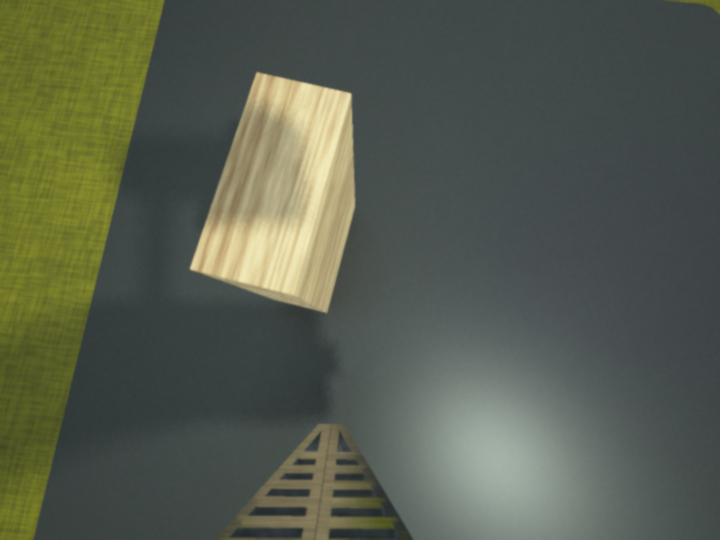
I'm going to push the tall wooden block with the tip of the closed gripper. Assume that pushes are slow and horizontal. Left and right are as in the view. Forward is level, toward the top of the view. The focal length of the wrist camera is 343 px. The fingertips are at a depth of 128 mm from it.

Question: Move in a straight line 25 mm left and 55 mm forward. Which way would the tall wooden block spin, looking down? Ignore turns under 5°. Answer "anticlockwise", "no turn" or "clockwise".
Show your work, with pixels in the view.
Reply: The push goes from (331, 429) to (271, 282).
In the view, it goes mostly up.
The center of mass is at (301, 226). Projected to the push's height, it's at (296, 217).
The push's line passes left of the center of mass.
Pushing up, left of the center of mass, turns it clockwise.
Answer: clockwise

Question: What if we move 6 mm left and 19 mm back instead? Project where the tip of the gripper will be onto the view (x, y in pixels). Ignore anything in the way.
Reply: (315, 485)

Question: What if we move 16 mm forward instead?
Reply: (332, 384)
